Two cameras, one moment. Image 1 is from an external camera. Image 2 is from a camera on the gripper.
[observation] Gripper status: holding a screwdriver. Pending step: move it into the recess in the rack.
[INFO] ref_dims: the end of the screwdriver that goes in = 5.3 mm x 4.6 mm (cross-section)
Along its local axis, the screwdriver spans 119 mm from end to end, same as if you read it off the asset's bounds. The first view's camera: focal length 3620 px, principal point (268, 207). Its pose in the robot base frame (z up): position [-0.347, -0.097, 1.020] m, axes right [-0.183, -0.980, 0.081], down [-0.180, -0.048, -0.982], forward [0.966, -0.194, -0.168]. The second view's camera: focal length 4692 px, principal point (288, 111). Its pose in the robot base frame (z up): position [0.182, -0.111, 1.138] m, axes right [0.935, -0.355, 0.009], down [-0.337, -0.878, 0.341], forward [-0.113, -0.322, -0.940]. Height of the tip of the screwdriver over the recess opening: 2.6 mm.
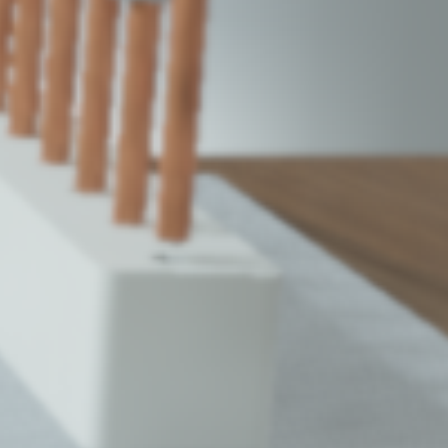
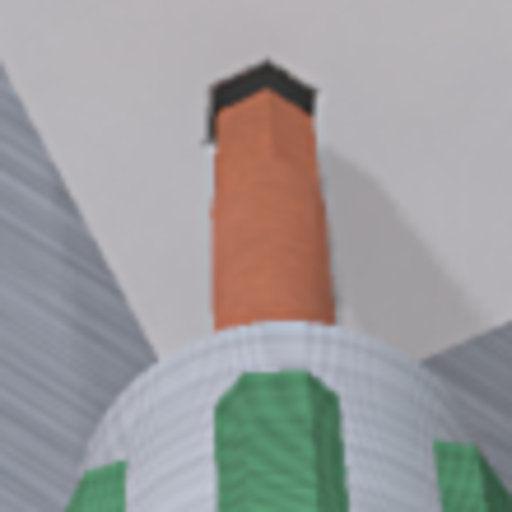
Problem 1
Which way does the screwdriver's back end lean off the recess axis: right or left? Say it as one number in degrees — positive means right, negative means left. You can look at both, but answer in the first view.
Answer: -0.2
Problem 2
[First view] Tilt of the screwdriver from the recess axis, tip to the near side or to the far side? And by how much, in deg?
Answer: 0.9 degrees to the near side
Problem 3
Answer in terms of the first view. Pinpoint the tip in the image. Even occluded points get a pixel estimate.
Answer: (172, 240)
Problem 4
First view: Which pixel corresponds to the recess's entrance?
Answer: (171, 258)
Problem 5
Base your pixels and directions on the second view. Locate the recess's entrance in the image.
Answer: (262, 120)
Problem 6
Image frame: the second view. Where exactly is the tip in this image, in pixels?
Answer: (263, 139)
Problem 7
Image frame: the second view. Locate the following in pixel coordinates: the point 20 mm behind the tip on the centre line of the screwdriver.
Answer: (272, 293)
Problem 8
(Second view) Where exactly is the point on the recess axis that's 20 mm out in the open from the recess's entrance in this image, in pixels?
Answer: (264, 275)
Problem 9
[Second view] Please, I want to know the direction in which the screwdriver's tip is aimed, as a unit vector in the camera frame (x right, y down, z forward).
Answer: [-0.02, -0.33, 0.94]
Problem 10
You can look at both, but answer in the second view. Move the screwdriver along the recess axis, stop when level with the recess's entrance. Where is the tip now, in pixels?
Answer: (263, 120)
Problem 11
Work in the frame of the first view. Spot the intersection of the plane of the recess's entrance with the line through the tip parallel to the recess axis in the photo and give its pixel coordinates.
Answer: (171, 258)
